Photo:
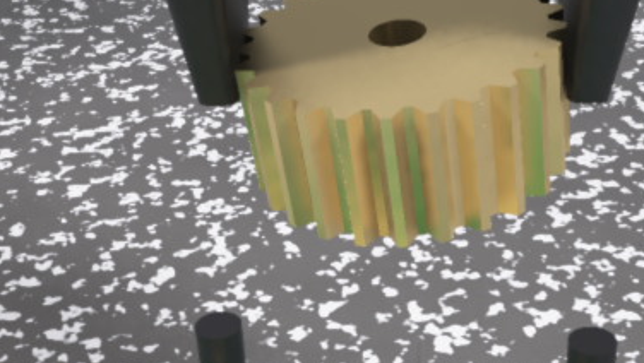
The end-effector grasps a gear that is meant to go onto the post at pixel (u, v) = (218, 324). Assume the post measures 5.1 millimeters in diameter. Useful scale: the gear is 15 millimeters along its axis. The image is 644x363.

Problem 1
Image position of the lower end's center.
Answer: (412, 153)
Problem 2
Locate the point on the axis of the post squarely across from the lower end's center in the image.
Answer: (205, 220)
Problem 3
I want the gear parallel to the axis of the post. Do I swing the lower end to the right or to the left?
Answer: Left
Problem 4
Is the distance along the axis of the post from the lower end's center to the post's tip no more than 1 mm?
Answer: No
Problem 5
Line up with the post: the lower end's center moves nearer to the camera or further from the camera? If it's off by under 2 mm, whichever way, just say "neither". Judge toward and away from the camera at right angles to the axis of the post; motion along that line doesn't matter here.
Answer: Nearer
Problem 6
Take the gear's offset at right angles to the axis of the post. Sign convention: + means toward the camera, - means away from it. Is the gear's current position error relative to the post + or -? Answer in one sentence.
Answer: The error is -.
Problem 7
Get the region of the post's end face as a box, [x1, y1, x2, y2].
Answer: [194, 311, 241, 338]
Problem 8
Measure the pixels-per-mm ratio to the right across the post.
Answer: 9.3
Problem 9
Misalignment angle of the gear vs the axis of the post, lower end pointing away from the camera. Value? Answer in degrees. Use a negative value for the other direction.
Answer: +5
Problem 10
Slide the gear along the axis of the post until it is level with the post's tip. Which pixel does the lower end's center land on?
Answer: (413, 252)
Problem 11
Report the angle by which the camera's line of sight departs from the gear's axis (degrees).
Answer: 58
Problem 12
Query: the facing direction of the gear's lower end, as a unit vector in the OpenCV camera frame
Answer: [0.13, 0.80, 0.59]
